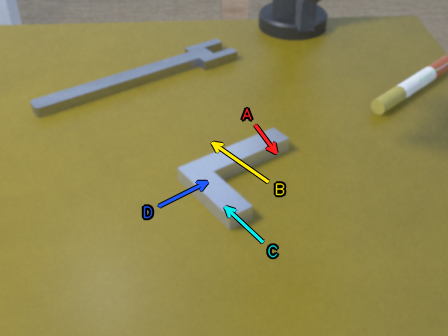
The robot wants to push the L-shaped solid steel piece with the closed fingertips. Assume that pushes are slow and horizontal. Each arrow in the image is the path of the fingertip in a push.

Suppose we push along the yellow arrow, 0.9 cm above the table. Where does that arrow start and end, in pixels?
From (267, 181) to (213, 143)

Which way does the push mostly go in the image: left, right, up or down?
left

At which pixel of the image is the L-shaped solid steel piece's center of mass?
(230, 171)

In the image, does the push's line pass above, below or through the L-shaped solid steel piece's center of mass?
Above it

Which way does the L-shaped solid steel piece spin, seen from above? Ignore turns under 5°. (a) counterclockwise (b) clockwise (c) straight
a
